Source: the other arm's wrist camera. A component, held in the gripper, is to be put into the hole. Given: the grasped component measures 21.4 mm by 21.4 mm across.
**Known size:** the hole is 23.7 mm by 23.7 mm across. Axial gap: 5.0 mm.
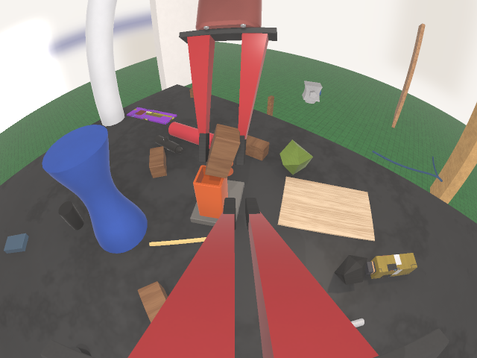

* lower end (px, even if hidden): (216, 169)
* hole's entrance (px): (210, 175)
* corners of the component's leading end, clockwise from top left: (207, 160), (226, 164), (225, 178), (205, 174)
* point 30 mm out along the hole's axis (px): (207, 151)
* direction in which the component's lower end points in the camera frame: [-0.28, 0.67, 0.69]
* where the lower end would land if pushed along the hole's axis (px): (216, 172)
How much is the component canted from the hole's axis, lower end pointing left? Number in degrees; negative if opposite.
16
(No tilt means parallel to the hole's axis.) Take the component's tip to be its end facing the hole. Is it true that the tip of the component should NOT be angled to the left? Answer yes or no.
yes
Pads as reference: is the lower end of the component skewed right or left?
left
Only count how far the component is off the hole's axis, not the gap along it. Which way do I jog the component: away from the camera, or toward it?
toward
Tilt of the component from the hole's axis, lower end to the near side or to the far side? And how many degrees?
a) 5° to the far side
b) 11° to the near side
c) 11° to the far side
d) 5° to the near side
a
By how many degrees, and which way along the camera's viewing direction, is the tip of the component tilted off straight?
5° away from the camera
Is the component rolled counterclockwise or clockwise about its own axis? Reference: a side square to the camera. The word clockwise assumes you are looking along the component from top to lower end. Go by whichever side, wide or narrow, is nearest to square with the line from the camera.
counterclockwise
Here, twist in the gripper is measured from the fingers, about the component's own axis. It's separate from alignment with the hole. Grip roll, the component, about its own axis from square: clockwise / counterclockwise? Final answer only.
counterclockwise
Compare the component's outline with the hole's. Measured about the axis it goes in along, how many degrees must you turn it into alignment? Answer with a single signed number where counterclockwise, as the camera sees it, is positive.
-11 degrees
